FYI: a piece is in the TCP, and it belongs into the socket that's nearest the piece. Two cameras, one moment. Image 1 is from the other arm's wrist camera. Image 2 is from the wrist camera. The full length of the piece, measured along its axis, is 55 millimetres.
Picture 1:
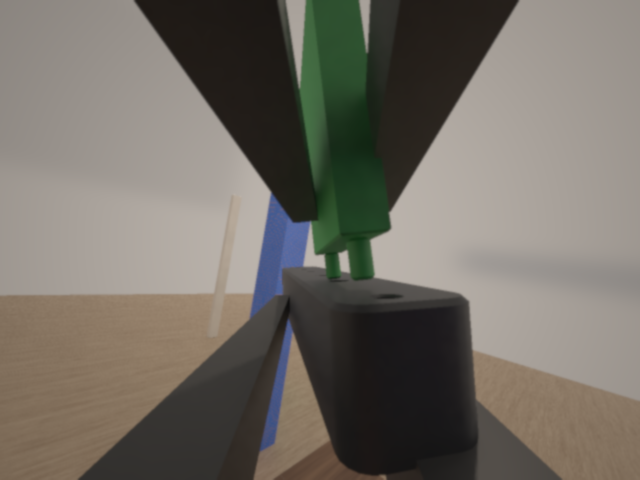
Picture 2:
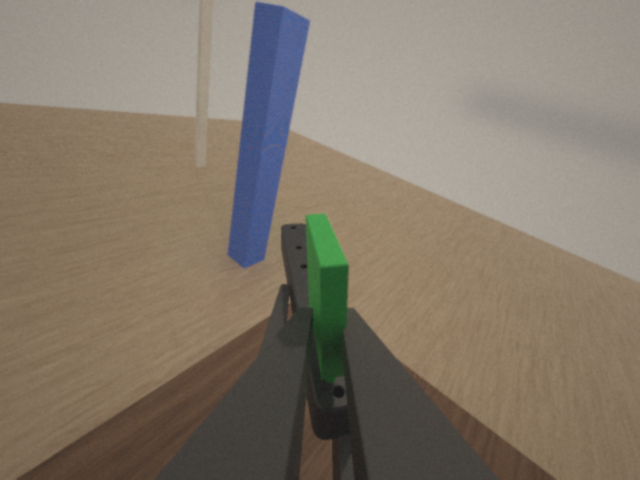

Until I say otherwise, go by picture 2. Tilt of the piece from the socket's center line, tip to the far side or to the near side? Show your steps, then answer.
If it were straight, the piece would be seen about 38° from end-on
It's seen about 42° from end-on
Its tail end leans 42 - 38 = 4° to the far side, so its tip points to the near side
=> near side
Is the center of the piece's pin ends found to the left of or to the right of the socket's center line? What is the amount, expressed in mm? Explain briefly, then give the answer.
Tip at [324, 348], socket at [329, 358]
Gap along the axis ≈ 1.3 mm
Pushed straight in, it lands at [324, 350]
Its miss has a component of 5.8 px left
Scale that way ≈ 2.32 px/mm
Offset = 5.8 / 2.32 = 2.5 mm
=> left, 2.5 mm
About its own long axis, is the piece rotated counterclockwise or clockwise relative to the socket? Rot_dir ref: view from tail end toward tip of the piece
clockwise
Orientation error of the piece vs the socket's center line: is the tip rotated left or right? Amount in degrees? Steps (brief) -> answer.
Tip at [324, 348]
50 mm back along its center line: [323, 247]
If it were straight, that would be at [333, 252]
The difference has a component of 10.8 px left
At about 2.87 px/mm, that's 10.8 / 2.87 = 3.8 mm
Its tail end leans asin(3.8 / 50) = 4° that way, so its tip points right
=> right, 4 degrees
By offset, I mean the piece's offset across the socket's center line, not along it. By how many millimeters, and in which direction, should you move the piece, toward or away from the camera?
3.4 mm toward the camera
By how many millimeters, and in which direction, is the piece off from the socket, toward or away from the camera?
3.4 mm away from the camera
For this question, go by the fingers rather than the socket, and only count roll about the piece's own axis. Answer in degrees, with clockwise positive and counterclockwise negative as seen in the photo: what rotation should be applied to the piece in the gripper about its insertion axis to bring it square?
+9°
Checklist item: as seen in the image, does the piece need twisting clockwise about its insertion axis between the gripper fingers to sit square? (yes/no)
Yes
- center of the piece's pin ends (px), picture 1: [345, 279]
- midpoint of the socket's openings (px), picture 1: [356, 286]
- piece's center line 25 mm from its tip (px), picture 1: [332, 171]
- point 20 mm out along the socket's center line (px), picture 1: [352, 192]
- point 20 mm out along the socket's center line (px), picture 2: [332, 324]
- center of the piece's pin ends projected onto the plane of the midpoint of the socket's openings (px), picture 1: [345, 285]
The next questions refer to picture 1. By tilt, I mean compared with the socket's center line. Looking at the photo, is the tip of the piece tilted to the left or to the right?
To the right.
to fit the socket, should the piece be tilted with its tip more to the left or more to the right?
left
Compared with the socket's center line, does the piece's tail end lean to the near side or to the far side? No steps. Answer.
far side
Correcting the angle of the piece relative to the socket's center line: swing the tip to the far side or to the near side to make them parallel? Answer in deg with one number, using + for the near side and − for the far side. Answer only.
-3
